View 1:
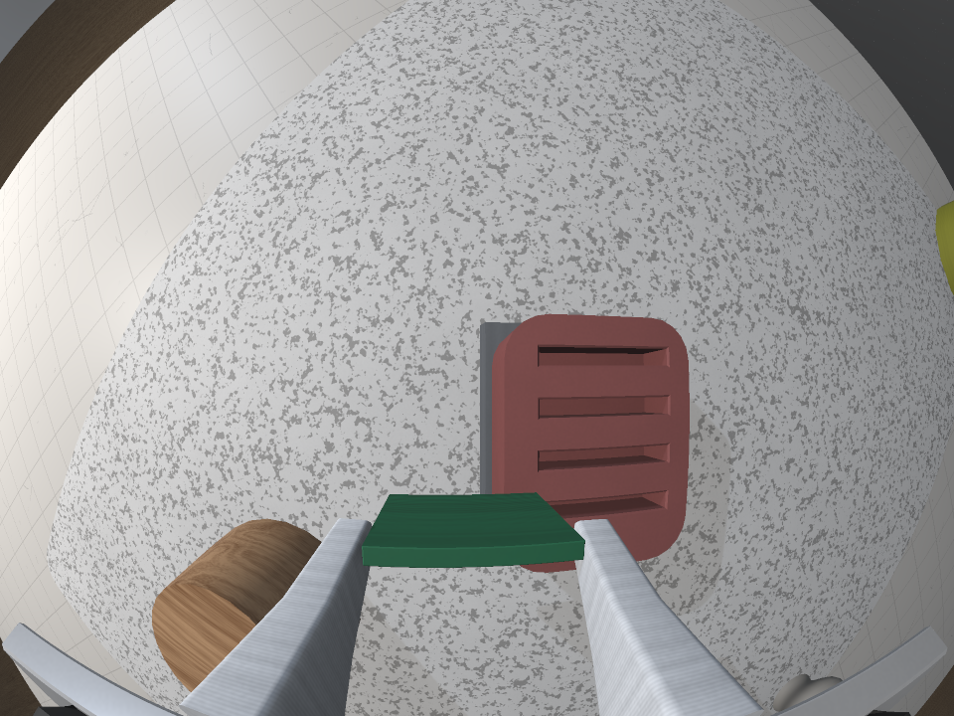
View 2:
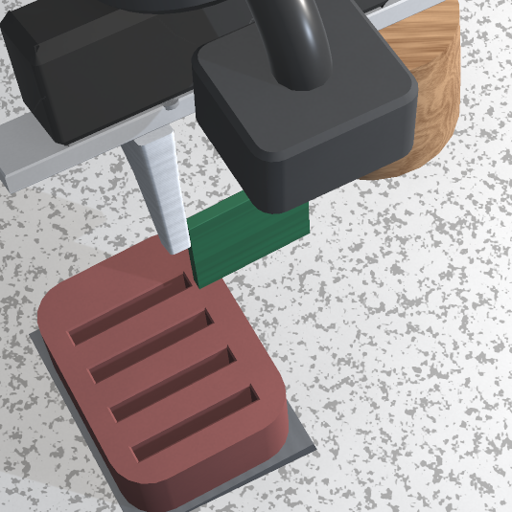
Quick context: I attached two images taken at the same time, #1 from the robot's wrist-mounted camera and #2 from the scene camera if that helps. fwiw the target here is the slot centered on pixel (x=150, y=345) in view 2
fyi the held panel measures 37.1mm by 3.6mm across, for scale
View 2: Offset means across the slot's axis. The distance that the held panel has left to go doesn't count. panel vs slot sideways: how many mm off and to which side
34.1 mm, right

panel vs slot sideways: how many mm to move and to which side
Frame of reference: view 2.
34.1 mm, left

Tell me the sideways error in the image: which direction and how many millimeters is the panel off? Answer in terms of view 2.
Right, 34.1 mm

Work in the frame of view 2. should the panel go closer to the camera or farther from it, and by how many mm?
closer to the camera, 21.3 mm

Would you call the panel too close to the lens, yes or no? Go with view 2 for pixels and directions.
No

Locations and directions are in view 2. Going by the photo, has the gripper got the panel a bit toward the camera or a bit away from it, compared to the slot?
A bit away from the camera, 21.3 mm.
